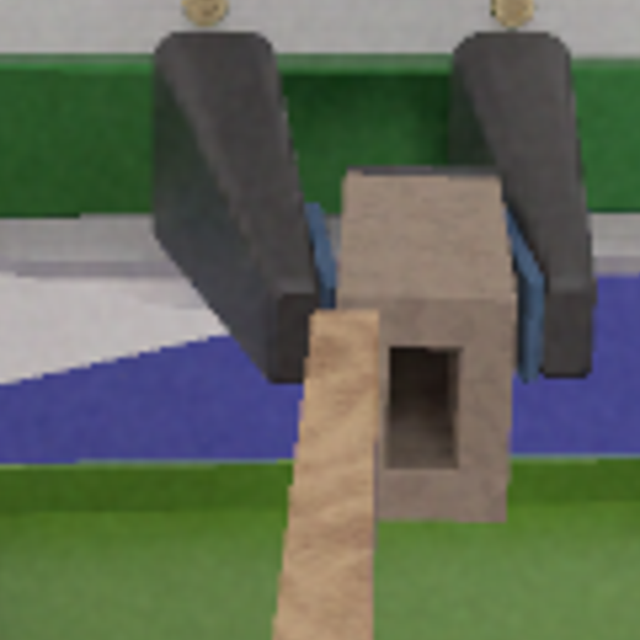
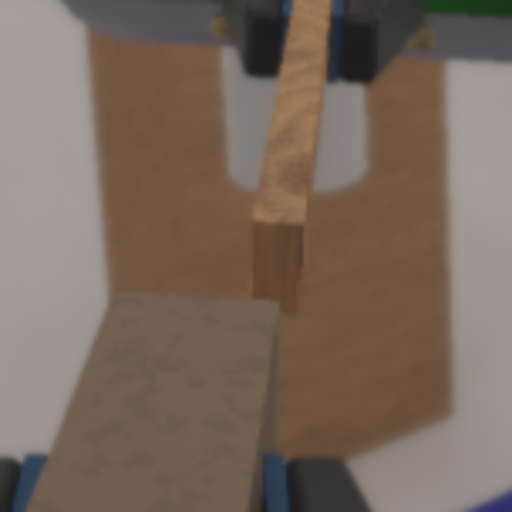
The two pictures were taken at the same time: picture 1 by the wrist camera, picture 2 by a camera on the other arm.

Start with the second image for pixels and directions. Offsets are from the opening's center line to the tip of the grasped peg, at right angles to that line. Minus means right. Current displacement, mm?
-4.7 mm

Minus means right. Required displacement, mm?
4.7 mm

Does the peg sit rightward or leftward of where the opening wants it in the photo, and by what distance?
Rightward, 4.7 mm

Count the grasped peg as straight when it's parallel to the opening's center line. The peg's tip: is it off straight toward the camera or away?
Away, by 4°.

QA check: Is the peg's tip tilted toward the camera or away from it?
The tip is tilted 4° away from the camera.

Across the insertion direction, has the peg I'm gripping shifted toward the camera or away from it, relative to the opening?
It has shifted toward the camera.

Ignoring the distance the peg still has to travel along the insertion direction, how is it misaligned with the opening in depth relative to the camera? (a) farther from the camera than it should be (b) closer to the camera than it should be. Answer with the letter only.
b
